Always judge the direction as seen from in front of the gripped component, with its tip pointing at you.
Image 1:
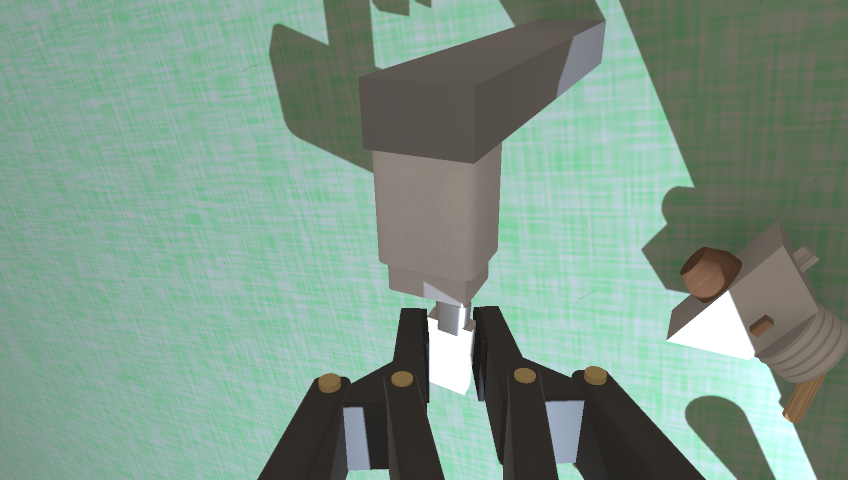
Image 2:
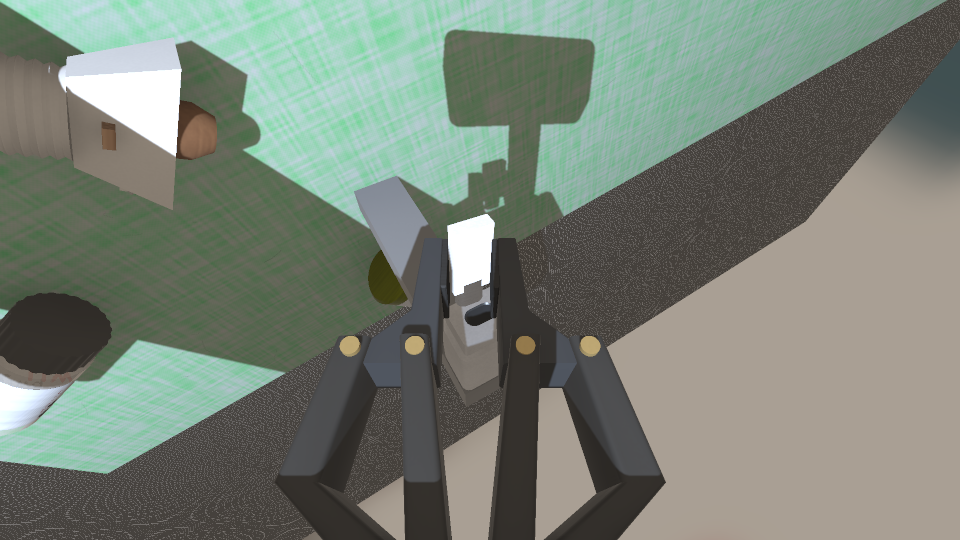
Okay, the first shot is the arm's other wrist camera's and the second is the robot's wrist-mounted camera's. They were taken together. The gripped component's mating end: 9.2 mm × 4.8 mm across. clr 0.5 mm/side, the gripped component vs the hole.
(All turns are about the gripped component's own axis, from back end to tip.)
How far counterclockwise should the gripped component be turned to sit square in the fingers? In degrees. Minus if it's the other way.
28
